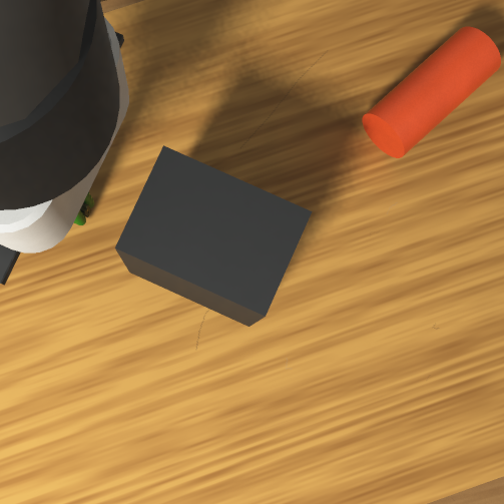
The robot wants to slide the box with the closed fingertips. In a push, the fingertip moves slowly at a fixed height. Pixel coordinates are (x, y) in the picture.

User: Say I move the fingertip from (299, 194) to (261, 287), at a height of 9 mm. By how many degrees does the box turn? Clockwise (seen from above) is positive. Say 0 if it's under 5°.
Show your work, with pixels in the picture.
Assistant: In the picture, it goes mostly down.
The center of mass is at (210, 245). Projected to the push's height, it's at (208, 255).
The push's line passes right of the center of mass.
Pushing down, right of the center of mass, turns it clockwise.
Answer: 49
